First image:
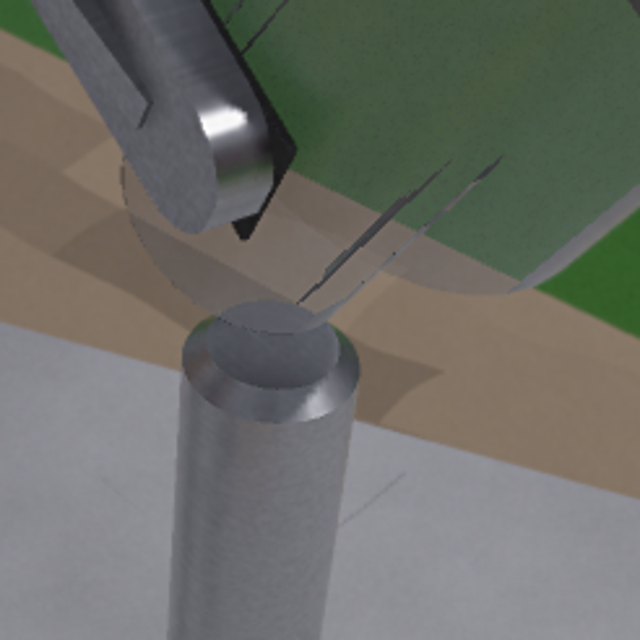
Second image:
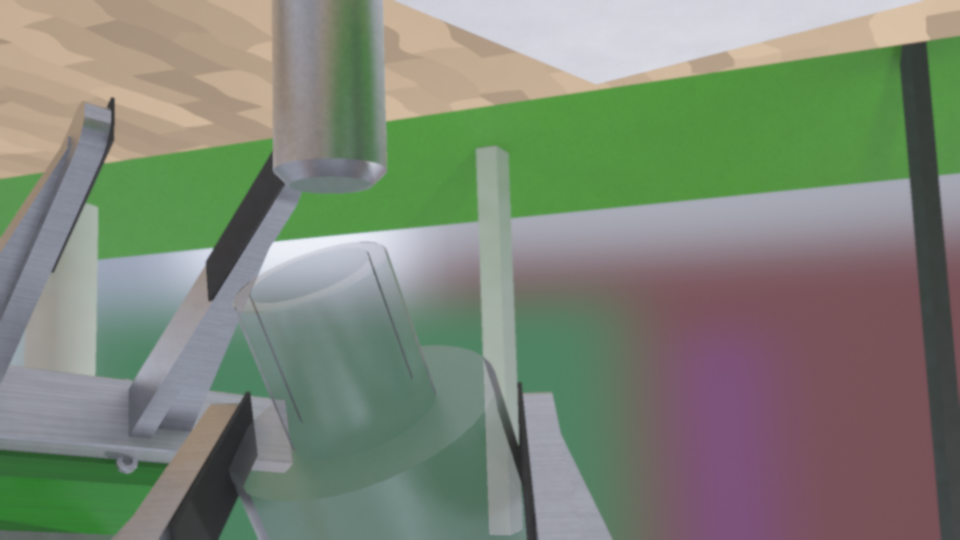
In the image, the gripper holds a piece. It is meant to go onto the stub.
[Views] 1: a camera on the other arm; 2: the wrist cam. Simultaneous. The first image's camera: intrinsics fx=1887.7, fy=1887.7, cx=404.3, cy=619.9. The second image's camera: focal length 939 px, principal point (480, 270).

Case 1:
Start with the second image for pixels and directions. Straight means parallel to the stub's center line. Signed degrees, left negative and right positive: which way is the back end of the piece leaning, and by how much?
+19°
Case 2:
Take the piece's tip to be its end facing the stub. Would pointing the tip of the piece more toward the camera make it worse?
Yes
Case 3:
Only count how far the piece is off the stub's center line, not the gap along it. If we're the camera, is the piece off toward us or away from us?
toward us
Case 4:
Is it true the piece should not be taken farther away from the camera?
No
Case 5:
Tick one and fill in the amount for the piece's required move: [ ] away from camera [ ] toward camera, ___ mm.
Away from camera, 2 mm
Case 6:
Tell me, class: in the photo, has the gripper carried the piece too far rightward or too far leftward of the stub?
It has carried it too far leftward.
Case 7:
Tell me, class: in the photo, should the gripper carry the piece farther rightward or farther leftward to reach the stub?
It should carry it farther rightward.
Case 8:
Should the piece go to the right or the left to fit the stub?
It should go to the right.
